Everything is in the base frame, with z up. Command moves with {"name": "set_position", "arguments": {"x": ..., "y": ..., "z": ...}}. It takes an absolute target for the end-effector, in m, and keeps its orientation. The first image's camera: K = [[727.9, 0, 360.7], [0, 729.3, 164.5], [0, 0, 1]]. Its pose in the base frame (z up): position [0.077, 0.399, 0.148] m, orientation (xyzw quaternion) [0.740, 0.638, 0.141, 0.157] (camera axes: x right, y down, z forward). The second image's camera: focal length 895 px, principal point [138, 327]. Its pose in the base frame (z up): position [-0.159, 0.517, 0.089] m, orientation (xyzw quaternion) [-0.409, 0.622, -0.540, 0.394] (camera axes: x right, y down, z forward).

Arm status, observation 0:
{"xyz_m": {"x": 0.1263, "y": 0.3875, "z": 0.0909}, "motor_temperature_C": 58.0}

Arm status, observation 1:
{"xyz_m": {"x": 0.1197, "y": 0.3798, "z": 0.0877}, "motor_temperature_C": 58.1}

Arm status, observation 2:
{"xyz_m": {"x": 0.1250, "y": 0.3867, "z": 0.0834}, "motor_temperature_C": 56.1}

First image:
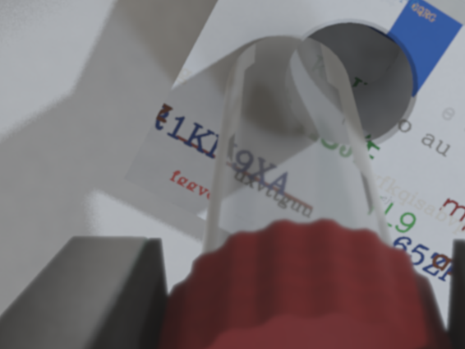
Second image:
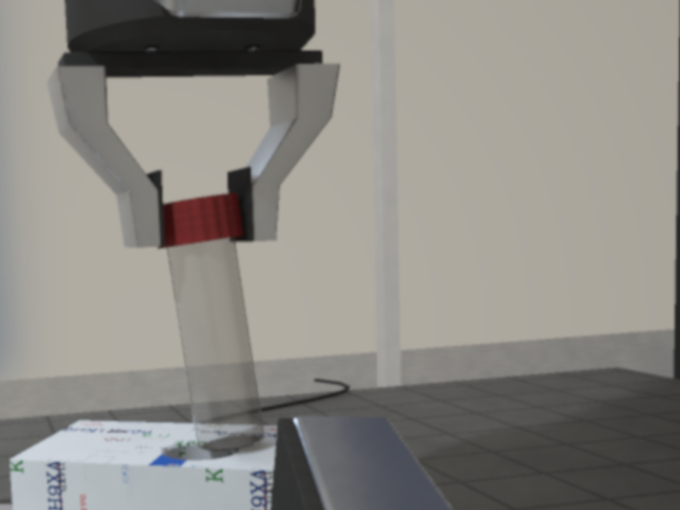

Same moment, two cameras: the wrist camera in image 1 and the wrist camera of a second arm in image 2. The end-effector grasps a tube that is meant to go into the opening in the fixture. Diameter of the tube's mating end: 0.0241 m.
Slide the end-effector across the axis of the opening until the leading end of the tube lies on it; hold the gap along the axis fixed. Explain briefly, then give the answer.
Now at {"x": 0.1250, "y": 0.3867, "z": 0.0834}
Move by {"x": 0.0011, "y": 0.0117, "z": 0.0000}
x: 0.1250 + 0.0011 = 0.1261
y: 0.3867 + 0.0117 = 0.3984
z: 0.0834 + 0.0000 = 0.0834
=> {"name": "set_position", "arguments": {"x": 0.1261, "y": 0.3984, "z": 0.0834}}
